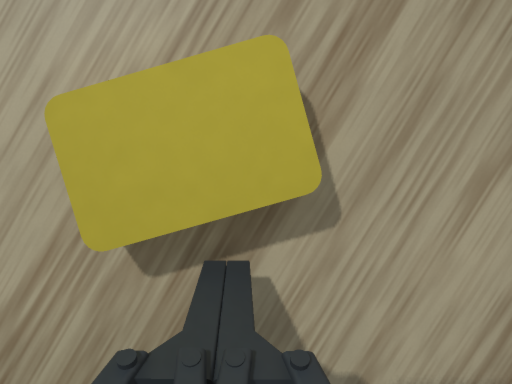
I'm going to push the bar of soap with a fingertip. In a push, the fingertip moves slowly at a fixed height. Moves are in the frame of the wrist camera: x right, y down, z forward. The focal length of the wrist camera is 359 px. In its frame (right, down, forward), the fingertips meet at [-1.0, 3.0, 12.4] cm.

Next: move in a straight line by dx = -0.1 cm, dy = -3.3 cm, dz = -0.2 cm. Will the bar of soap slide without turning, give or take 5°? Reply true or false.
false

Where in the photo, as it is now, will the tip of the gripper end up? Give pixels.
[224, 181]
